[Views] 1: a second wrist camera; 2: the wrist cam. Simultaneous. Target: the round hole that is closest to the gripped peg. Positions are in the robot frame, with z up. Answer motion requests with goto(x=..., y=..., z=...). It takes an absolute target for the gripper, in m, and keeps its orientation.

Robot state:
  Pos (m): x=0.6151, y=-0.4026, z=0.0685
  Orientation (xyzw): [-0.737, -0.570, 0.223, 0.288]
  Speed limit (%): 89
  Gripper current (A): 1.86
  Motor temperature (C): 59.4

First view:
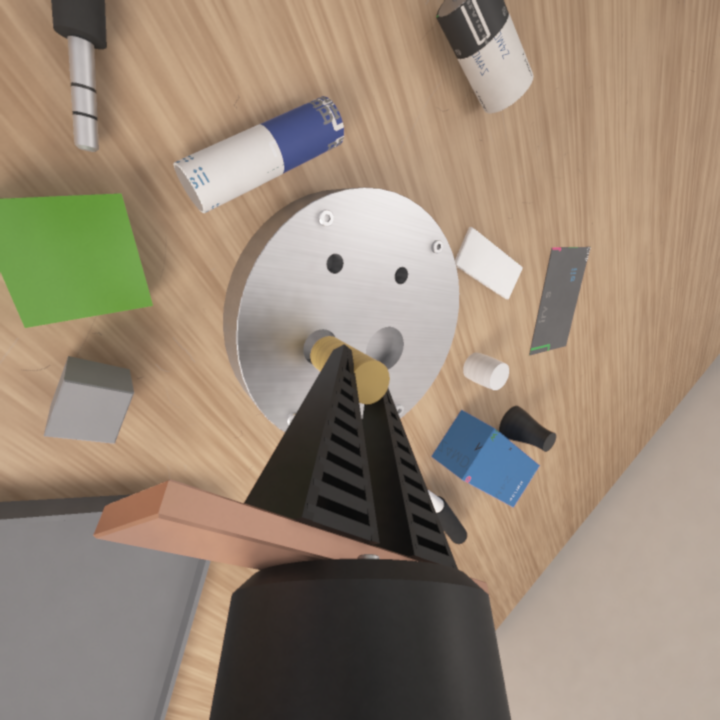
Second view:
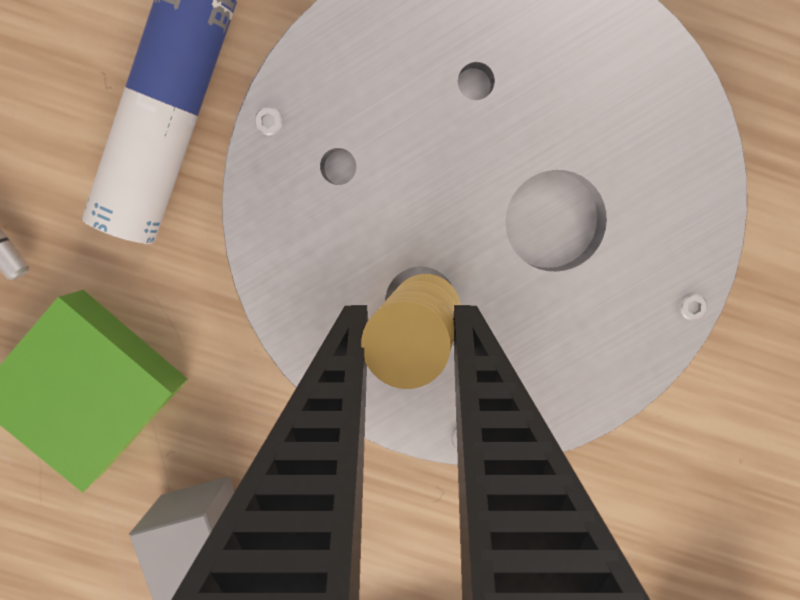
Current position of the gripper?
x=0.6151, y=-0.4026, z=0.0685
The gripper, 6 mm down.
goto(x=0.6151, y=-0.4026, z=0.0625)
